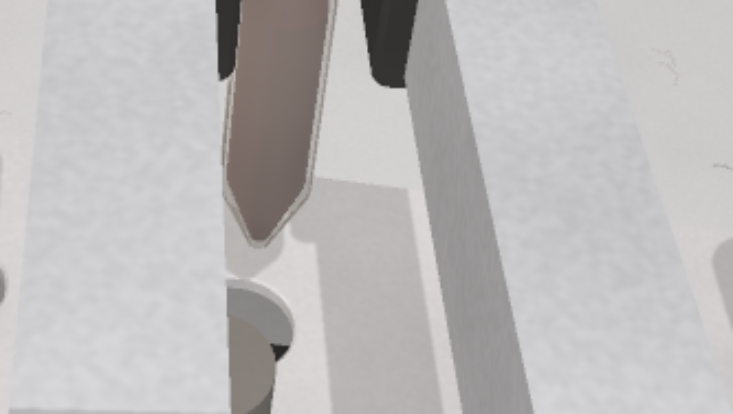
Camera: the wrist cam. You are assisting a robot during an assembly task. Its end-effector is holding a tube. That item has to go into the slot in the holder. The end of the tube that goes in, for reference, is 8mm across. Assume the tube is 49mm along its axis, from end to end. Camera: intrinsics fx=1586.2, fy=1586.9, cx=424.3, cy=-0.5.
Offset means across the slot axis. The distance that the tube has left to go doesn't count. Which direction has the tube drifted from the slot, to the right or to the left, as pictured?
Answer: It has drifted to the right.
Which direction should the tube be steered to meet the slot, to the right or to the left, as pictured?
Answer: It should be steered to the left.
